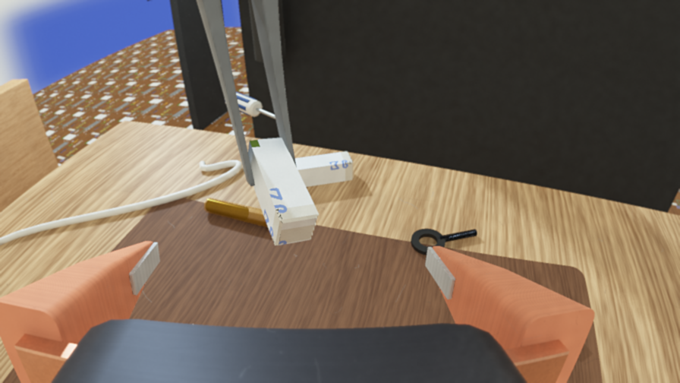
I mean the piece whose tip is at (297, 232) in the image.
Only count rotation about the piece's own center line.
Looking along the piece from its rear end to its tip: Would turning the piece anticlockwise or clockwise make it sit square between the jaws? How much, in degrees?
10 deg clockwise
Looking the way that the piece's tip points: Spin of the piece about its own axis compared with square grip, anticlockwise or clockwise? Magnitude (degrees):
10 deg anticlockwise
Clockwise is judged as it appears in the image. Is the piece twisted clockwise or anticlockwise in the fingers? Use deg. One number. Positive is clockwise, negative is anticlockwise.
10
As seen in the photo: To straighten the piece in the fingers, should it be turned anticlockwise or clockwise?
Anticlockwise
